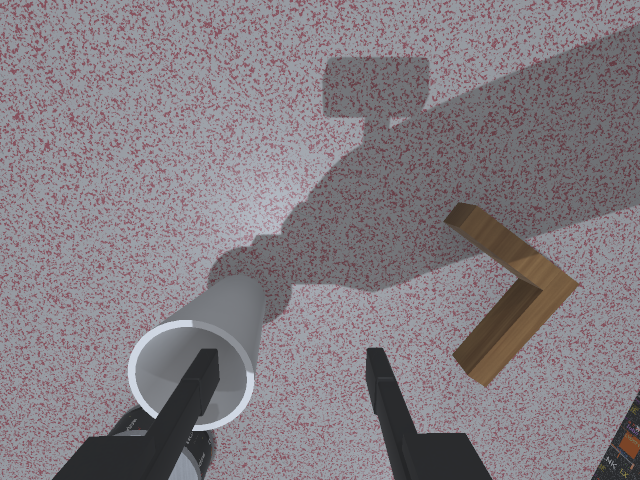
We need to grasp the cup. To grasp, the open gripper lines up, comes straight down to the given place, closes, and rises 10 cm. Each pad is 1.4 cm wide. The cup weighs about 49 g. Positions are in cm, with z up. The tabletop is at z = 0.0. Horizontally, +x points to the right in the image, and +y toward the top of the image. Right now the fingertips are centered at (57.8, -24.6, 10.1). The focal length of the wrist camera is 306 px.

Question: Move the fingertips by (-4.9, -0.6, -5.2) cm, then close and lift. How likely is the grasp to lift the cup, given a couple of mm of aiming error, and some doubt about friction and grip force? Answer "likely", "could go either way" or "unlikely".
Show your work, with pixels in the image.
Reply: Open fingertips: (165, 323) and (272, 323)
Their height above the table: 4.9 cm
Way in: clear.
The fingers overlap it by 4.5 cm from their tips.
Width at the pads: 5.7 cm
Once gripped, the pads press on it head-on.
Weight: about 49 g
Center of mass: (221, 329), 0.6 cm horizontally from the middle of where it's gripped
The pads can hold that.
Answer: likely

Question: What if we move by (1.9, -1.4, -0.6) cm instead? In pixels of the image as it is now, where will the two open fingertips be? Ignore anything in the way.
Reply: (264, 382) and (402, 381)

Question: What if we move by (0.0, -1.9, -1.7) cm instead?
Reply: (231, 377) and (359, 376)
